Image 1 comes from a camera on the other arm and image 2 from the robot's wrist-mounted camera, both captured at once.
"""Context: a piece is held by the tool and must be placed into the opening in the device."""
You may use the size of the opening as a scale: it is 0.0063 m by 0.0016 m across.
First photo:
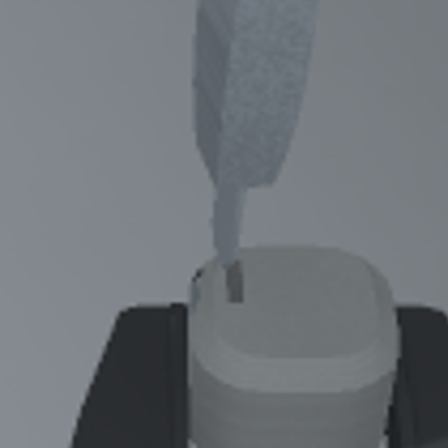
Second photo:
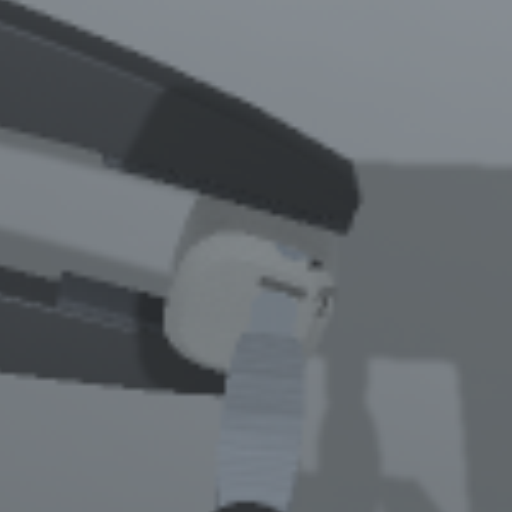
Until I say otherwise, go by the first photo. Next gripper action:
Tilt the piece's back end 4° left, pivoting on its tip. Twist it 15° clockwise, as seen from its back end. Move the piece 1.5 mm right and 1.5 mm farther from the camera. Then slide it straight in.
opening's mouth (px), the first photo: (234, 280)
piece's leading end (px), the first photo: (220, 259)
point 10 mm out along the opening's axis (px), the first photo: (238, 208)
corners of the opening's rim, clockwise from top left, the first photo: (225, 259), (241, 259), (244, 302), (227, 302)
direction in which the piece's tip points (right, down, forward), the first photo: [-0.07, 0.67, 0.74]
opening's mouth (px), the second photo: (282, 288)
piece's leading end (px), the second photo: (275, 292)
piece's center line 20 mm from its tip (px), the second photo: (265, 391)
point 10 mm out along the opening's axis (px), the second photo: (280, 330)
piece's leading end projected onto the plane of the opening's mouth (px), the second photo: (276, 274)
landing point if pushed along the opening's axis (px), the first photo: (219, 290)
